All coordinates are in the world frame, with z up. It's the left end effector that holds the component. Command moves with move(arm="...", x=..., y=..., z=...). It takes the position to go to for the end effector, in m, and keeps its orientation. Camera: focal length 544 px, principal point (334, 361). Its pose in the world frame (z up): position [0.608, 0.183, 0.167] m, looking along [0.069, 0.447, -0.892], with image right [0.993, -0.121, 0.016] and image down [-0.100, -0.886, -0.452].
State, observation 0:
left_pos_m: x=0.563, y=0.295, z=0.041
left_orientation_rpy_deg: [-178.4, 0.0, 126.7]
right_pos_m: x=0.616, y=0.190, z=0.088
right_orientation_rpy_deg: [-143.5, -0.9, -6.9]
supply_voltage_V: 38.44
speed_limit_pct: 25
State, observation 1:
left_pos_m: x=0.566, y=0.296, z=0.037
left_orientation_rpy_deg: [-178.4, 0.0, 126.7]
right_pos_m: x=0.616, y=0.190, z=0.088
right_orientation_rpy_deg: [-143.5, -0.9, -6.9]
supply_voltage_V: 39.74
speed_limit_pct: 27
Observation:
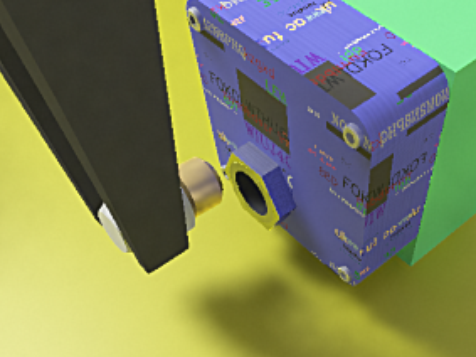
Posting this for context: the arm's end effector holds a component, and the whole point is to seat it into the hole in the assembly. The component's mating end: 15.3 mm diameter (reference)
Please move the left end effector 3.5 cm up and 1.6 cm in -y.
move(arm="left", x=0.566, y=0.280, z=0.072)
